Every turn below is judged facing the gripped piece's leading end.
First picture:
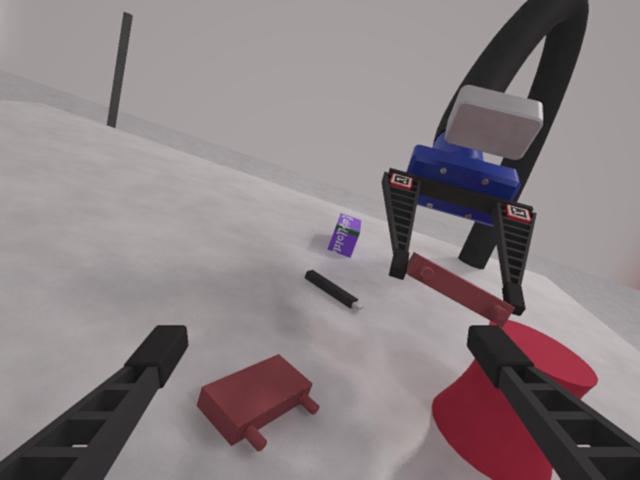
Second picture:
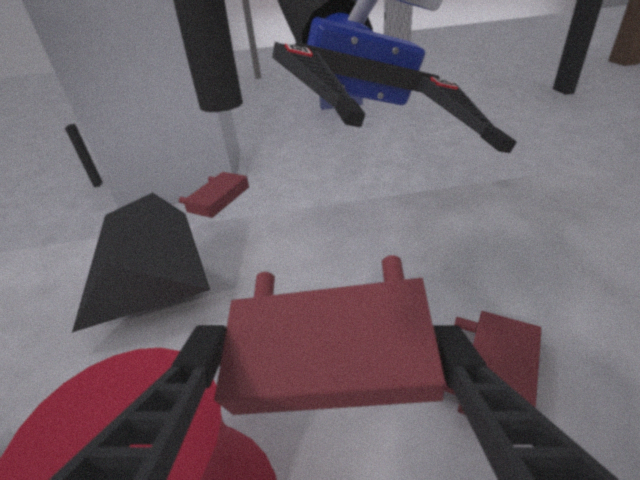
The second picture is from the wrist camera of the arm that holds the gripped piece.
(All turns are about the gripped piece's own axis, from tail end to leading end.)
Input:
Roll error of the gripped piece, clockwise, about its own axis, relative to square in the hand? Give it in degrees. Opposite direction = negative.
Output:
12
